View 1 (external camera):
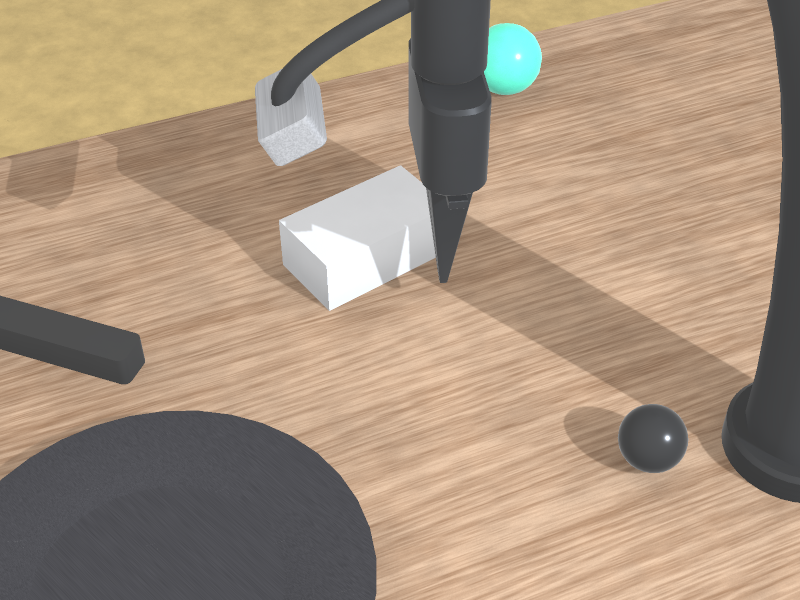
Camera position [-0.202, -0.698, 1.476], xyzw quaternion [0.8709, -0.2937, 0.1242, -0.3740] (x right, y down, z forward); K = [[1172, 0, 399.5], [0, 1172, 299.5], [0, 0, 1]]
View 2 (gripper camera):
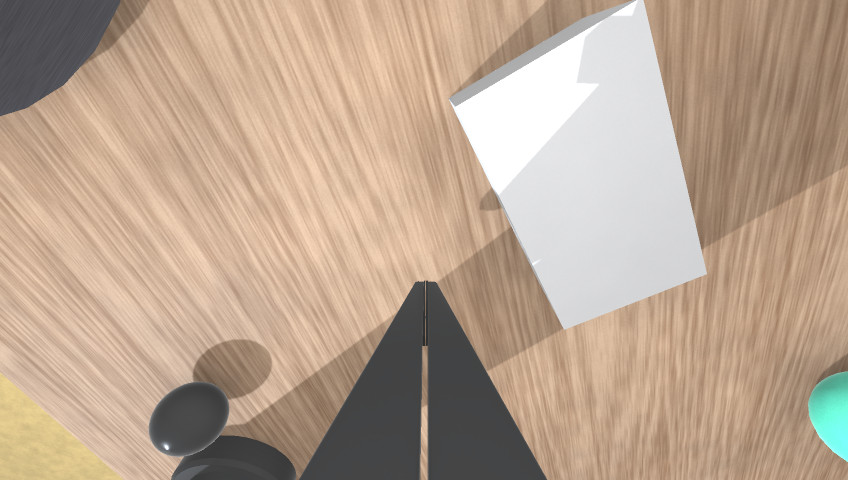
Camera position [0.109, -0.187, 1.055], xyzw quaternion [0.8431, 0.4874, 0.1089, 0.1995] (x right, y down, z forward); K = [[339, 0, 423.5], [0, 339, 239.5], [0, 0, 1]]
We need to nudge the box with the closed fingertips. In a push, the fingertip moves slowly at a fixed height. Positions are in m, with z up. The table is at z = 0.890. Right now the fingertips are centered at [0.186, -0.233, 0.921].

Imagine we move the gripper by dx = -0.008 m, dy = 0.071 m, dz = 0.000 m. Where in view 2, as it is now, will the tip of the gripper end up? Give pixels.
[563, 201]

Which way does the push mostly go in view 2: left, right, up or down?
right

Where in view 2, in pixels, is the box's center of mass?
[572, 182]

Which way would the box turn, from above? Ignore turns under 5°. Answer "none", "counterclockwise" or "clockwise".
none

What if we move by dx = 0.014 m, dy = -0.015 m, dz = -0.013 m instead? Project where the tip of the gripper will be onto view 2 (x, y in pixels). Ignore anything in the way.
[415, 302]

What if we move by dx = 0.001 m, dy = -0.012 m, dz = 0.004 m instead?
[405, 301]

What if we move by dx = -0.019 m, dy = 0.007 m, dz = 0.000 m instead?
[418, 248]

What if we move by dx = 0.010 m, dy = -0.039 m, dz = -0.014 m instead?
[373, 312]

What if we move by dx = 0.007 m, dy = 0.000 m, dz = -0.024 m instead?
[432, 270]

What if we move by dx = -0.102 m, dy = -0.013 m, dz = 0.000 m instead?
[256, 99]

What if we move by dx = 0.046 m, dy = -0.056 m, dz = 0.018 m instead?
[375, 414]
